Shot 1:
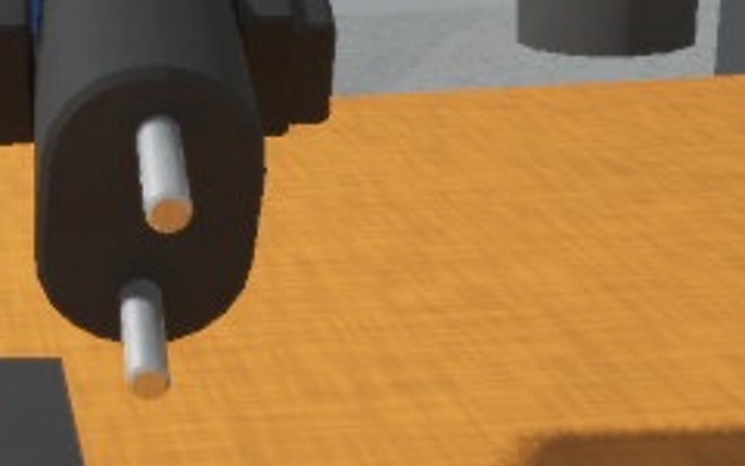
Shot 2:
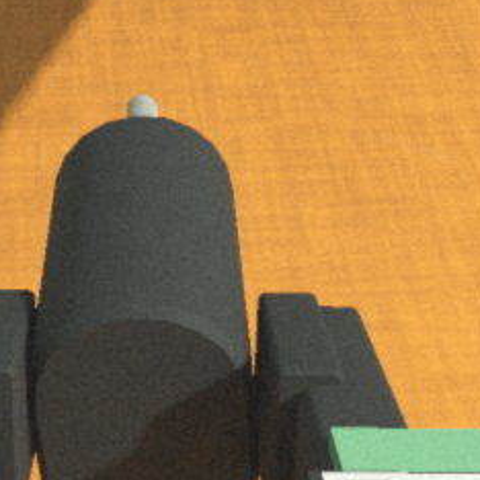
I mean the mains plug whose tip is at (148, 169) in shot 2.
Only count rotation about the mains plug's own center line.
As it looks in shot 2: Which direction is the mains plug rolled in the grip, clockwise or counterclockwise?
counterclockwise

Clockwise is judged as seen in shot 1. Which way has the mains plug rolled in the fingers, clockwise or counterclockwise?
clockwise

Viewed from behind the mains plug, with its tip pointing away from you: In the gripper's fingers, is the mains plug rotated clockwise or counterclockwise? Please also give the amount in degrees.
6 degrees counterclockwise
